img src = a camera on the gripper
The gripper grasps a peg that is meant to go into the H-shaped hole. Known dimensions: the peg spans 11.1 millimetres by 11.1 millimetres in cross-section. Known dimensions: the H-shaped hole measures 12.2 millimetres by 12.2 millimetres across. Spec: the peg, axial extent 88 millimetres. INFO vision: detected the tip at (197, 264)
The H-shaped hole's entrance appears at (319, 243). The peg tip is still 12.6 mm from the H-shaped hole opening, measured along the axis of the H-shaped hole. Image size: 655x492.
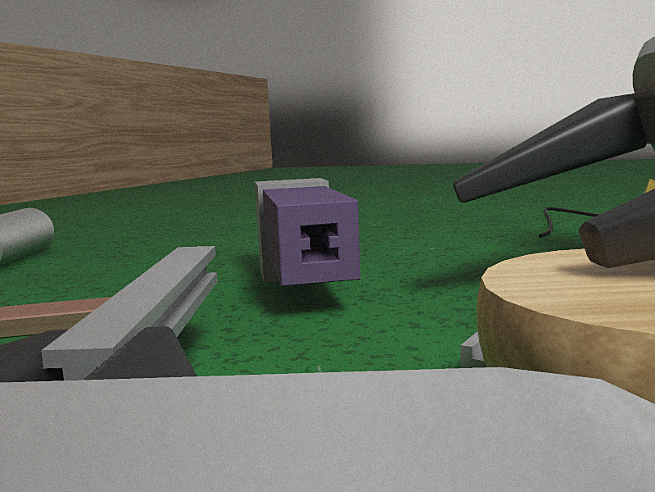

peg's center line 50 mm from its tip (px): (150, 313)
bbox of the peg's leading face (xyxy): [178, 246, 217, 283]
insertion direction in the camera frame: [-0.17, -0.16, 0.97]
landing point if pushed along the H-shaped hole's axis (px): (199, 256)
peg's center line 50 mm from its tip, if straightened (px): (190, 310)
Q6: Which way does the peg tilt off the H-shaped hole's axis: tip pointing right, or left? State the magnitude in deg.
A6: right, 10°
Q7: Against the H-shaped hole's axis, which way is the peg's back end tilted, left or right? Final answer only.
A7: left
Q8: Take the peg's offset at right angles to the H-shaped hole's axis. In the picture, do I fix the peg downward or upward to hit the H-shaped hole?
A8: Fix it upward in the picture.
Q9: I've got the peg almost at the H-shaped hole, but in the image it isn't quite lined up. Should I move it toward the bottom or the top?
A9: top
